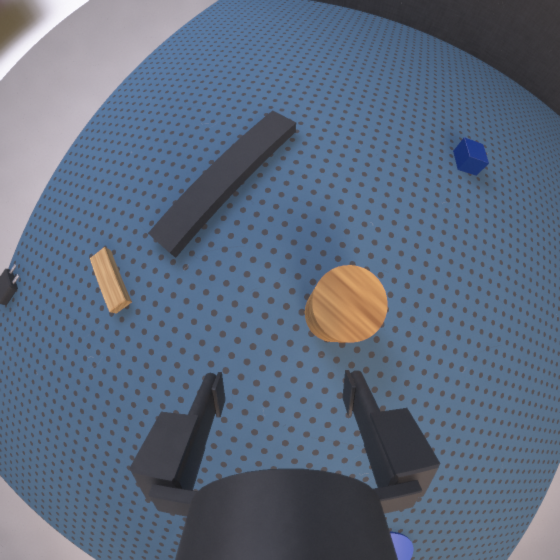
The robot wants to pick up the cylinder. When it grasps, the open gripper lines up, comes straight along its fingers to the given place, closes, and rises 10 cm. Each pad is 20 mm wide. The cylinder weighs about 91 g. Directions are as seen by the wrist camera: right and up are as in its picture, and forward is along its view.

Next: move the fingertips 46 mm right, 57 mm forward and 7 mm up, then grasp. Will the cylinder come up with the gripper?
No.

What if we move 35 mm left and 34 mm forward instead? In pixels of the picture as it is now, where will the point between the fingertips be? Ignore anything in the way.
[231, 367]

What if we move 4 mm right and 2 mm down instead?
[291, 389]

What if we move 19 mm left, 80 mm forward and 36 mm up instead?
[259, 307]

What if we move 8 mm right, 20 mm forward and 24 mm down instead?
[295, 409]
